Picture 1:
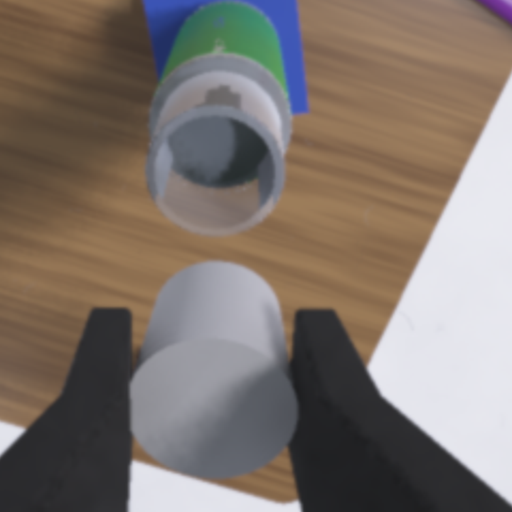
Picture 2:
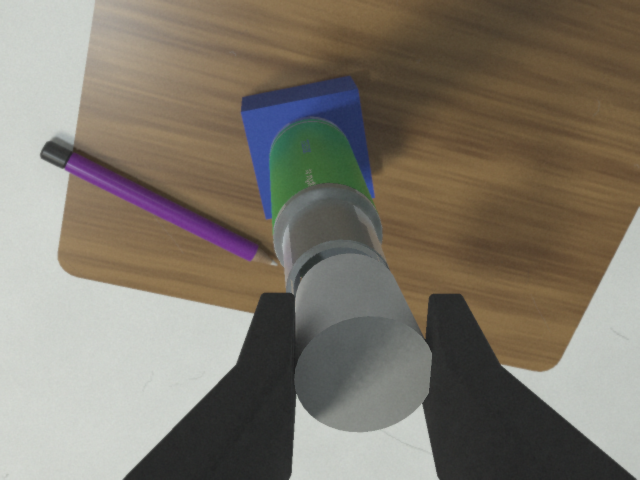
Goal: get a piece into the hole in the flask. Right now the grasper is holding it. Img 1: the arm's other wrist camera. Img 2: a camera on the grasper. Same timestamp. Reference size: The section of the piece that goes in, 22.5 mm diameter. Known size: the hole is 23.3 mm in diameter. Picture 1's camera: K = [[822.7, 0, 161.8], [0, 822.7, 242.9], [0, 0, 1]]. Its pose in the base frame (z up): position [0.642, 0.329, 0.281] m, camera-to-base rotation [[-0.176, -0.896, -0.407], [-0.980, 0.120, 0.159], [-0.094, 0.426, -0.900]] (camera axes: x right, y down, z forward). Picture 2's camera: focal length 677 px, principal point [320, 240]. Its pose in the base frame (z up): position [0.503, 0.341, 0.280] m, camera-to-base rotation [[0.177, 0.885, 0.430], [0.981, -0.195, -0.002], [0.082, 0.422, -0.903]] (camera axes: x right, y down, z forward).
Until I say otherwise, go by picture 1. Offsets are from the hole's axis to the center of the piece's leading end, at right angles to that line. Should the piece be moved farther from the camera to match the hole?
No

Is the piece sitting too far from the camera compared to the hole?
Yes

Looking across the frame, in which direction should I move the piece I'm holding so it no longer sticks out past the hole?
To the left.
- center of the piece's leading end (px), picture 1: [216, 318]
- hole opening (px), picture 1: [214, 174]
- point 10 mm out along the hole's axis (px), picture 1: [212, 193]
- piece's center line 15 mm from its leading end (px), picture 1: [213, 368]
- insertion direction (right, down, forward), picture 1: [0.09, -0.43, 0.90]
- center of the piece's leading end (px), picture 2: [347, 300]
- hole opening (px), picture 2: [339, 288]
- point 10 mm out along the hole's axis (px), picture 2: [344, 309]
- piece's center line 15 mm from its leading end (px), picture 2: [356, 341]
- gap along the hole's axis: 30.1 mm
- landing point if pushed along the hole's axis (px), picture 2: [332, 237]
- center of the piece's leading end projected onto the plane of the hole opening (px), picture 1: [221, 241]
